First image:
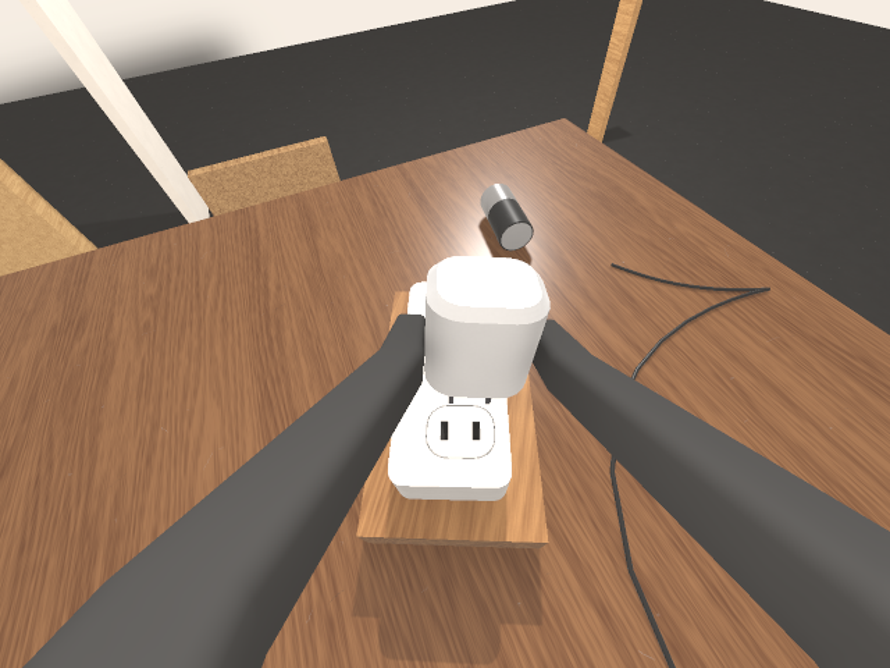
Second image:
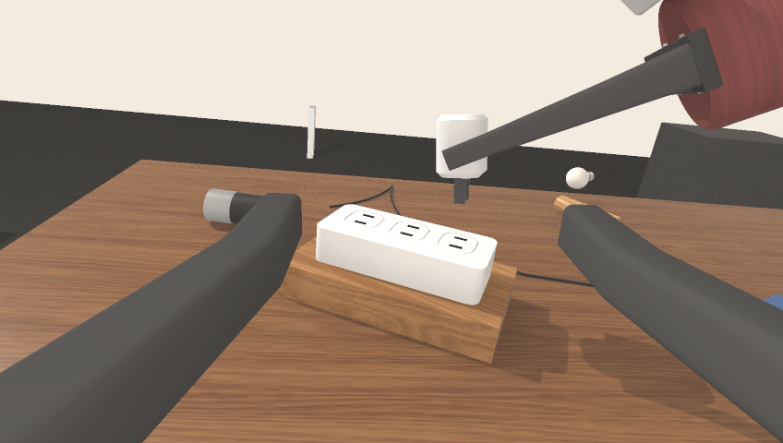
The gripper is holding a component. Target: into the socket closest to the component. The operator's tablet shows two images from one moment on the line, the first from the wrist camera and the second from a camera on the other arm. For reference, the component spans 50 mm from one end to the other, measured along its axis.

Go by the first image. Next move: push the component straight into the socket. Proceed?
Not yet. Tilt the component's top 6.5° left and 9.9° closer to the camera, pivoting on its tip. Twist it 2.2° clockwise, as seen from its top. Shift the component 3.7 mm left and 2.7 mm closer to the camera. Then slide it straight in.
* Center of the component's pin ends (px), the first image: (468, 397)
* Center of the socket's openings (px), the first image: (460, 430)
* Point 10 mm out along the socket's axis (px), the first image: (459, 421)
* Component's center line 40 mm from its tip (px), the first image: (483, 309)
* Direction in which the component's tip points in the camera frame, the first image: [-0.05, 0.72, 0.69]
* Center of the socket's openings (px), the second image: (458, 242)
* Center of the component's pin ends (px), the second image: (461, 201)
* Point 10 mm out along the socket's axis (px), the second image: (460, 227)
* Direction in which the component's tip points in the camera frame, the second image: [0.02, 0.97, 0.23]
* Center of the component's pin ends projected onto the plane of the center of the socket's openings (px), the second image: (455, 239)
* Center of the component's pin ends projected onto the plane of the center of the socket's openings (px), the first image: (469, 424)
